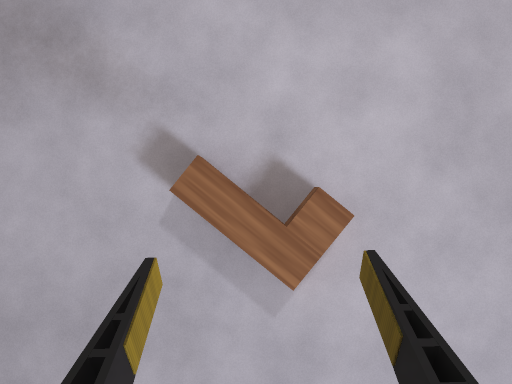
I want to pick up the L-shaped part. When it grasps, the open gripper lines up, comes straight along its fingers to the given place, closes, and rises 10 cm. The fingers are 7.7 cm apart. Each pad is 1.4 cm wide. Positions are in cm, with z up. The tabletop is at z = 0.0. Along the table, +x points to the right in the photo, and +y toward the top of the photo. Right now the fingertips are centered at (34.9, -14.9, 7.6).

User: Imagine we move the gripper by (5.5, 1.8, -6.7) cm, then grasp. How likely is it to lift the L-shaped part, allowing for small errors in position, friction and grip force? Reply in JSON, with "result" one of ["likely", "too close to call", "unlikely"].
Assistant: {"result": "unlikely"}

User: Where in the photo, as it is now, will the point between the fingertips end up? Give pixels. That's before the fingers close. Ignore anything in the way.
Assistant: (354, 209)

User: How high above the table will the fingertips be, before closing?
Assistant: 0.8 cm

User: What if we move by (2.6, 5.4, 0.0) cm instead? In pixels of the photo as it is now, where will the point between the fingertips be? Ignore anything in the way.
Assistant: (330, 125)

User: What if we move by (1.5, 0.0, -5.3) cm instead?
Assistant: (287, 244)

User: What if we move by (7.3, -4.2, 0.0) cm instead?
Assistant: (451, 377)
